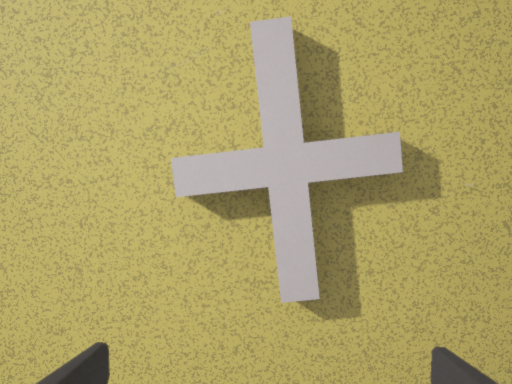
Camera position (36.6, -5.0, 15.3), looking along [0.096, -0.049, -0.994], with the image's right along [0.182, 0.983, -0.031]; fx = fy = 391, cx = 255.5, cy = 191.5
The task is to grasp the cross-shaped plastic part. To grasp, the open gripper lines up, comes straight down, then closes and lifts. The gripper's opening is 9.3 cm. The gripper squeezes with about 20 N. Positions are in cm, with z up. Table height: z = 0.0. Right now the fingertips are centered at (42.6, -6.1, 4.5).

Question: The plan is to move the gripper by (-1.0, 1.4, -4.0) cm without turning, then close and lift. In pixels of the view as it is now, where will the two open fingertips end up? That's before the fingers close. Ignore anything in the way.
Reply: (178, 276) and (419, 278)

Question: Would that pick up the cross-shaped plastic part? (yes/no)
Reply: yes
